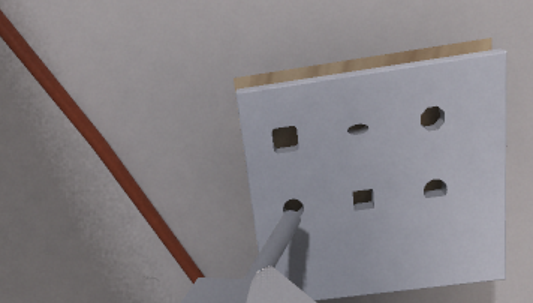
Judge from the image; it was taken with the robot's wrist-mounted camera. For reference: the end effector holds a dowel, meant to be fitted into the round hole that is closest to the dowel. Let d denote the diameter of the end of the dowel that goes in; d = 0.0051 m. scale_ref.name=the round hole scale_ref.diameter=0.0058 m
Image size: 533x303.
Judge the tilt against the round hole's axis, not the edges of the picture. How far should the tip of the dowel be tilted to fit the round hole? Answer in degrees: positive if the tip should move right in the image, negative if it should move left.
-18°

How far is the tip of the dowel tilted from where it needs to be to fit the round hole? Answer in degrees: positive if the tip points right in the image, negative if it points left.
+18°

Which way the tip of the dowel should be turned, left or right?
It should be turned to the left.

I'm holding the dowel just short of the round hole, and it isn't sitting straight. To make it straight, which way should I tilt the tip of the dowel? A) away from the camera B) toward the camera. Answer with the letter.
A

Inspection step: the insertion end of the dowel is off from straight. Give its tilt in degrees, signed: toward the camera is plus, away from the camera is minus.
12°

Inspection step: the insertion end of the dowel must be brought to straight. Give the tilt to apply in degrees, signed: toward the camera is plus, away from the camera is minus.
-12°

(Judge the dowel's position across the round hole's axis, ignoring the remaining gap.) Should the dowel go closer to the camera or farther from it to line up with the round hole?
Farther
